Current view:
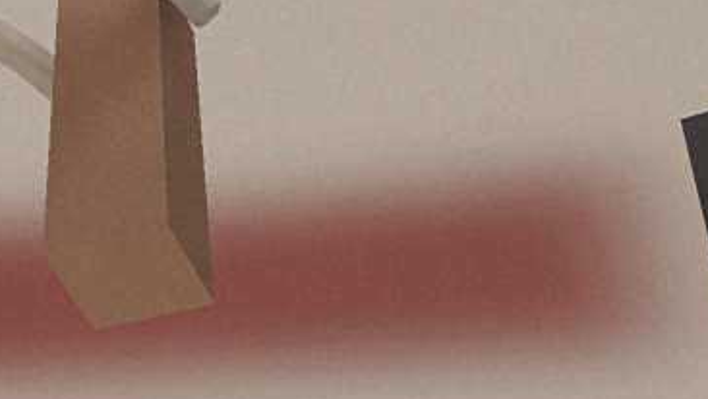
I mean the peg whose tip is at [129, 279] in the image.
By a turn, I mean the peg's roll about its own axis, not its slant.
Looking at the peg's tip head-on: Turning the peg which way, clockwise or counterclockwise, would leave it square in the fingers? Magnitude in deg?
counterclockwise, 26°

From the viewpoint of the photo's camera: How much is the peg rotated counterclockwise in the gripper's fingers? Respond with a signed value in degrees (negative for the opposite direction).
-26

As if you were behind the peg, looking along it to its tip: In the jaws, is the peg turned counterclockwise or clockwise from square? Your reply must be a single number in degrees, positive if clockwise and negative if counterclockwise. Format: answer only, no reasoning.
-26
